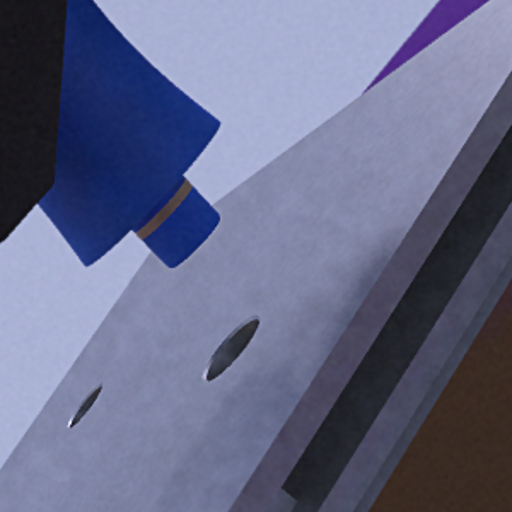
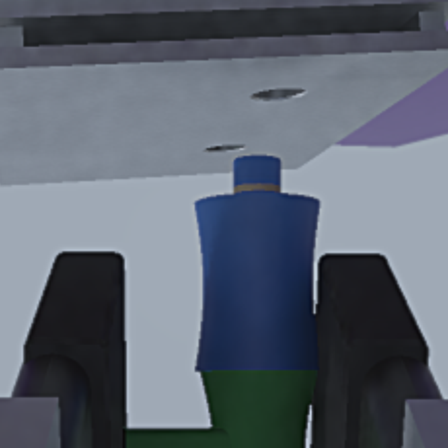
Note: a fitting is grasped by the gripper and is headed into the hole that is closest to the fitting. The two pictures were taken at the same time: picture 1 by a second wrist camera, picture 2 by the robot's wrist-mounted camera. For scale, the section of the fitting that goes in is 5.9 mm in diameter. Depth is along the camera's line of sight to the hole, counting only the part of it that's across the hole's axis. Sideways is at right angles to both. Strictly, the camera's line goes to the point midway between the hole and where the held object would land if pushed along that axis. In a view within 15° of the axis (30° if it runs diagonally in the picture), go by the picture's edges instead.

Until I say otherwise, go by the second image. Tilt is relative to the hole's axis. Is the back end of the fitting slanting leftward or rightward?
It slants leftward.

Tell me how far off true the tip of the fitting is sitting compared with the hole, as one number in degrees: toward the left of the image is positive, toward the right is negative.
-4.1°

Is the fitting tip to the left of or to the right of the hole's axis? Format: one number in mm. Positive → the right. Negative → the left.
-3.3

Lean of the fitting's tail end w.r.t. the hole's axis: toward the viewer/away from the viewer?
Toward

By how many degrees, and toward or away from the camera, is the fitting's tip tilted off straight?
3.2 degrees, away from the camera.

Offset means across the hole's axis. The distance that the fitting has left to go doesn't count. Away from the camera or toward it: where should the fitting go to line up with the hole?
Away from it

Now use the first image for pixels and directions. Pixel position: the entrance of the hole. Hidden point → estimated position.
(230, 348)

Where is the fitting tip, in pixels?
(195, 243)

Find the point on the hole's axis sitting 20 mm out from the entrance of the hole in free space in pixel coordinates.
(50, 198)

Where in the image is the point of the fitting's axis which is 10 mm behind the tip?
(110, 153)

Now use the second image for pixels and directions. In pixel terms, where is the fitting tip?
(257, 159)

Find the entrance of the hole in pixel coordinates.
(278, 94)

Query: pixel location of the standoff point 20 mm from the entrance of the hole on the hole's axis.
(292, 254)

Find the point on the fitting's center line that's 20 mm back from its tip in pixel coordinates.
(258, 324)

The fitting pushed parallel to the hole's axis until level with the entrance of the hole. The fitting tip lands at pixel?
(251, 91)

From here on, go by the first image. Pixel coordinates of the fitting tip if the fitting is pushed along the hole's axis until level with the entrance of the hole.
(268, 306)
